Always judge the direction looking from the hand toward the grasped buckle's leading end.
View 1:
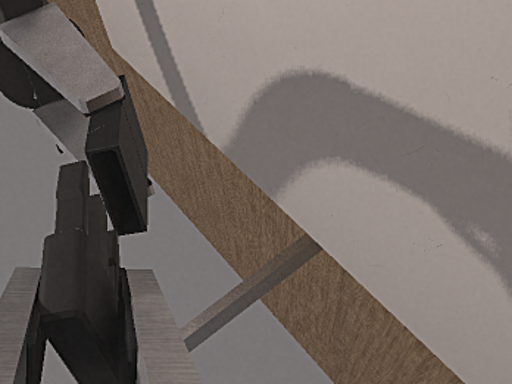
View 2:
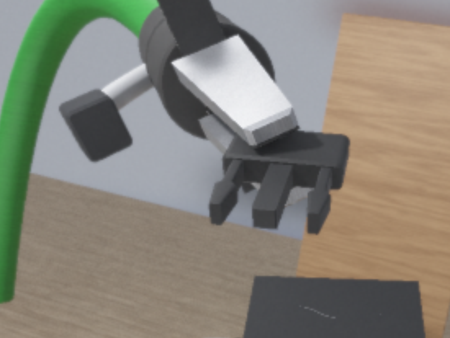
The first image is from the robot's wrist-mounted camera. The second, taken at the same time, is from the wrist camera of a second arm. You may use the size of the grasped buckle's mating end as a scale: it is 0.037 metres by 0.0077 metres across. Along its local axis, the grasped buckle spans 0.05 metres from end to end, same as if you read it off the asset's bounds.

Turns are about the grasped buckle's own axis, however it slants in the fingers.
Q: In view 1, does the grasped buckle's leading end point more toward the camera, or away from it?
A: Away
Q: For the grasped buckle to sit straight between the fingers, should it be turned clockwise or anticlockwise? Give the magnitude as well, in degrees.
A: 19° clockwise
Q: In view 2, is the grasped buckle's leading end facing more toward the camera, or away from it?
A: Toward
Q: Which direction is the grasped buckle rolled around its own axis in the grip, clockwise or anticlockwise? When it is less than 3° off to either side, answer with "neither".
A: Anticlockwise
